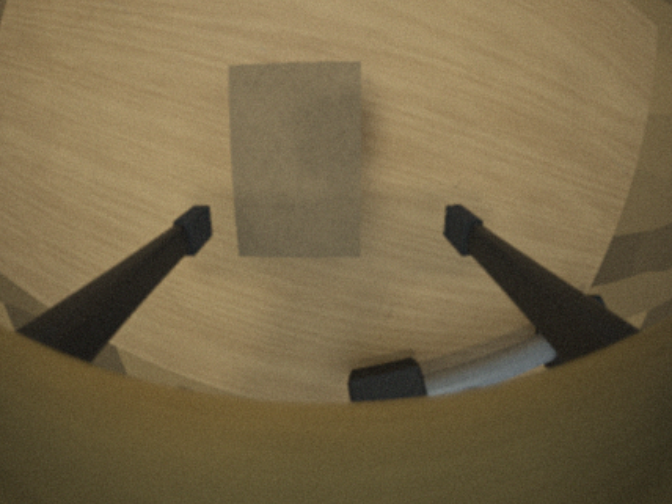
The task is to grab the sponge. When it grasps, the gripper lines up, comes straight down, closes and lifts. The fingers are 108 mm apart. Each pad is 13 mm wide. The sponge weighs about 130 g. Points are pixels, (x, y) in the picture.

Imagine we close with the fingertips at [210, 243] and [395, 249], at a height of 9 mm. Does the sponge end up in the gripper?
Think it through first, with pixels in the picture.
Way in: clear.
The fingers overlap it by 18 mm from their tips.
Width at the pads: 62 mm
Once gripped, the pads press on it head-on.
Weight: about 130 g
Center of mass: [297, 160], 48 mm horizontally from the middle of where it's gripped
The pads can hold that.
Answer: Yes.
